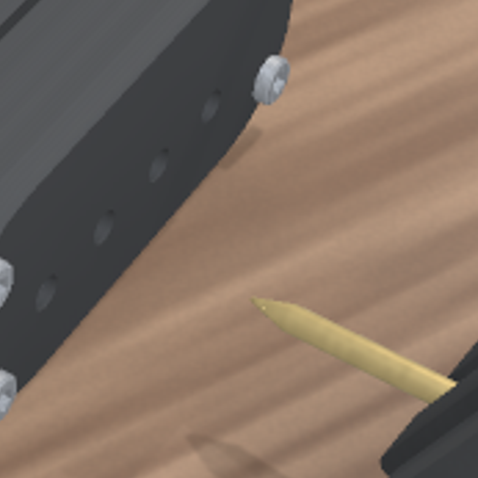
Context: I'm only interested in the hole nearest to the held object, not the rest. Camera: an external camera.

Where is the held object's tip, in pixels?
(251, 299)
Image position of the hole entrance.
(104, 227)
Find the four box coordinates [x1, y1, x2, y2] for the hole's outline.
[94, 209, 114, 244]
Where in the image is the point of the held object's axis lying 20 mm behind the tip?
(430, 387)
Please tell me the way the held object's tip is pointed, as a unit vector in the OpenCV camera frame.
[-0.77, -0.40, 0.50]
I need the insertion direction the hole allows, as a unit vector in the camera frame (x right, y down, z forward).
[-0.81, -0.40, 0.43]
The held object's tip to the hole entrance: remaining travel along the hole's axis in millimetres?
17 mm
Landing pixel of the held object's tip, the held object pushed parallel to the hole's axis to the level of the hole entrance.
(106, 231)
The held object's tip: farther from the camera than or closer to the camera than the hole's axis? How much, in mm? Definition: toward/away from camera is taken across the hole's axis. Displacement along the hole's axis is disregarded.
farther, 1 mm
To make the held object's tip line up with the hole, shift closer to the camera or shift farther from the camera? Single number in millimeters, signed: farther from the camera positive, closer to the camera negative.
-1
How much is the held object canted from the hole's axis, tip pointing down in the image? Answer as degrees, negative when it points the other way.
-1
